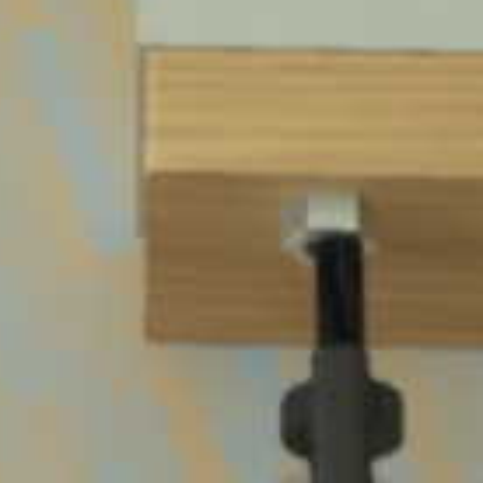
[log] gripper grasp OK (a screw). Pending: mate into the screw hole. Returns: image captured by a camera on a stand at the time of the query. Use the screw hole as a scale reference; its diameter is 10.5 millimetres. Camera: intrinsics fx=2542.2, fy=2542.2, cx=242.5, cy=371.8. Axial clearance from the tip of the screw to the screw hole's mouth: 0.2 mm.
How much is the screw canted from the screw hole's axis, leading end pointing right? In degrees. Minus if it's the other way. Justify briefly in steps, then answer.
Leading end at [339, 245]
20 mm back along its center line: [340, 335]
If it were straight, that would be at [340, 335]
The difference has a component of 0.1 px left
At about 5.08 px/mm, that's 0.1 / 5.08 = 0.0 mm
Its tail end leans asin(0.0 / 20) = 0° that way
Final answer: 0
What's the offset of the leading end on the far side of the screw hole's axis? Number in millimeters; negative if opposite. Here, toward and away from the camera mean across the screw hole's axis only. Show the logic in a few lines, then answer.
Leading end at [339, 245], screw hole at [330, 249]
Gap along the axis ≈ 0.2 mm
Pushed straight in, it lands at [339, 244]
Its miss has a component of 4.5 px to the near side
Scale that way ≈ 2.32 px/mm
Offset = 4.5 / 2.32 = 1.9 mm
Final answer: -1.9
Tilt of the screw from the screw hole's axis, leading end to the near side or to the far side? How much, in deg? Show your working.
If it were straight, the screw would be seen about 62° from end-on
It's seen about 63° from end-on
Its tail end leans 63 - 62 = 1° to the far side, so its leading end points to the near side
Final answer: Near side, 1 degree
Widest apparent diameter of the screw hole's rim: 52 px
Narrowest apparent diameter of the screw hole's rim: 24 px
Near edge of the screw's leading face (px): [338, 234]
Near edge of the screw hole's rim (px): [329, 236]
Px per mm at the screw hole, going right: 5.0
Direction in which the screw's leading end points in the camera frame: [0.00, -0.91, 0.42]
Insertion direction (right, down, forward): [0.00, -0.91, 0.42]
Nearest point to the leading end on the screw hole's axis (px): [330, 249]
